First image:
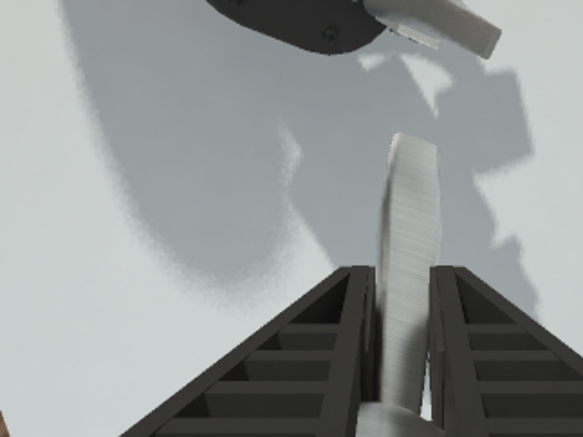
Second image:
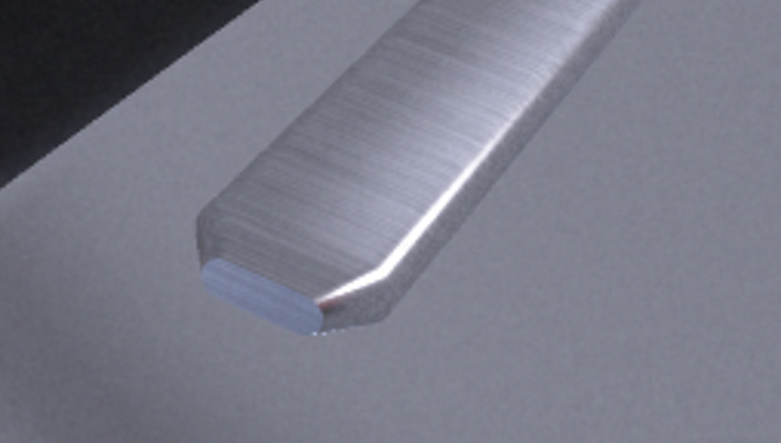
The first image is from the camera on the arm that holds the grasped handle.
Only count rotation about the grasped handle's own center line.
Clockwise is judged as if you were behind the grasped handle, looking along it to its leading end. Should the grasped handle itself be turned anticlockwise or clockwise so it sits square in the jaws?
anticlockwise
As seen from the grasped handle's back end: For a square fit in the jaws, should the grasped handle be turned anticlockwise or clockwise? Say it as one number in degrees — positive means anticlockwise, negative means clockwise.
20
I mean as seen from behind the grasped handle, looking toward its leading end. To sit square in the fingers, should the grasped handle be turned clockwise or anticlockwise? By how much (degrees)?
anticlockwise, 20°
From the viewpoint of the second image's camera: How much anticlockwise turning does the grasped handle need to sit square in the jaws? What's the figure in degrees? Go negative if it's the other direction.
-20
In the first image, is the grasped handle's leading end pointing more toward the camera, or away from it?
away
